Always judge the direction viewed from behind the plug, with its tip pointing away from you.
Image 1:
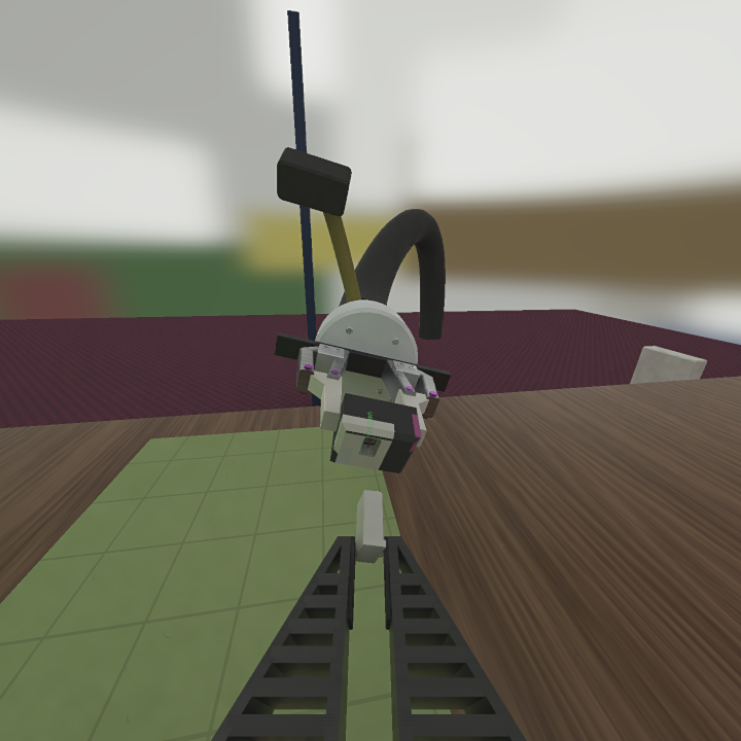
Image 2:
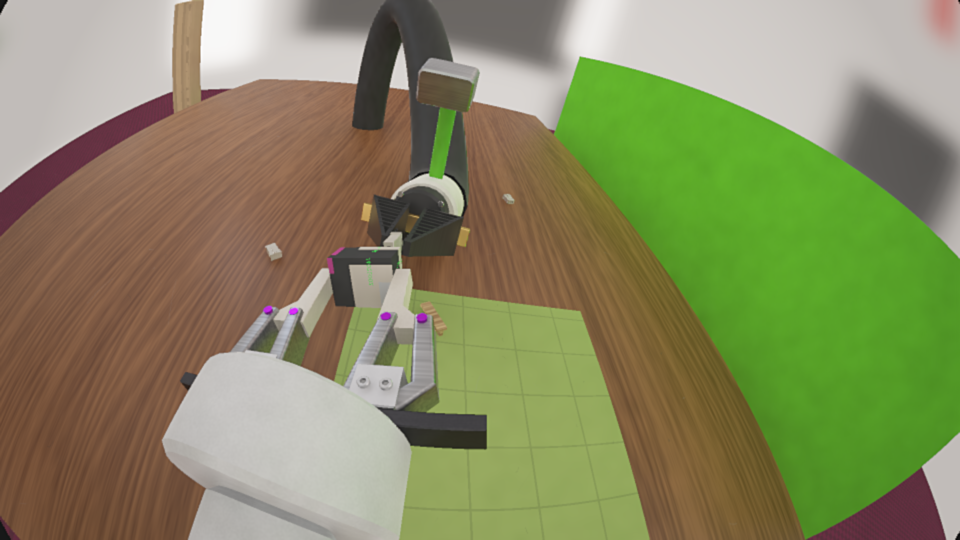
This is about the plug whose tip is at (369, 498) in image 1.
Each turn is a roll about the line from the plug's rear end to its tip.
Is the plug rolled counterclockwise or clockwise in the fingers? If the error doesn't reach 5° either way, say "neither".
clockwise
